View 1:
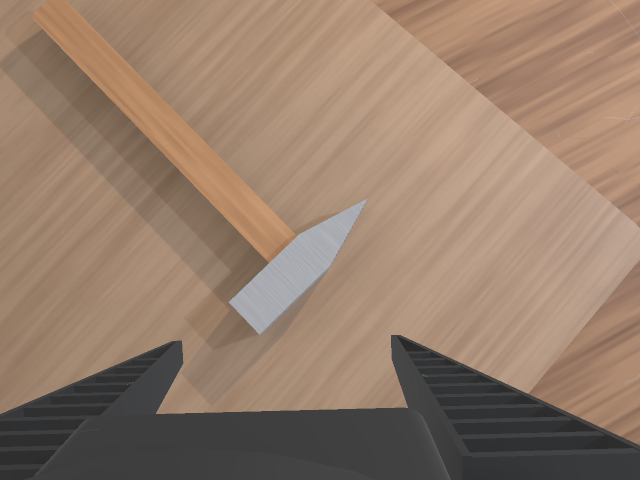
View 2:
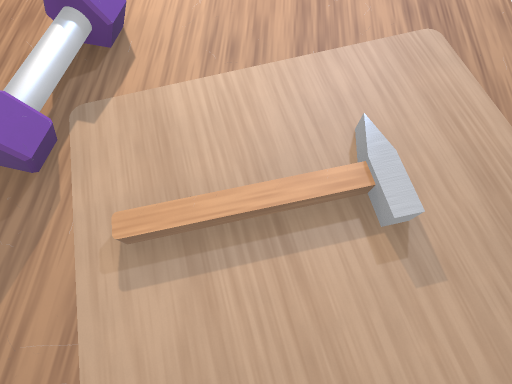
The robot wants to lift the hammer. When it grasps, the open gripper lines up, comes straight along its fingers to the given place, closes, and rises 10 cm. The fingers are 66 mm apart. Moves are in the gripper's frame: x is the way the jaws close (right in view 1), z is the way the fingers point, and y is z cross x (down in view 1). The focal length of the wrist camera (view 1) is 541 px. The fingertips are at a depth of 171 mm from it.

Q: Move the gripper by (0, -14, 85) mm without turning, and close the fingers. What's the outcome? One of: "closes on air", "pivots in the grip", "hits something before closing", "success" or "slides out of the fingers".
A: closes on air
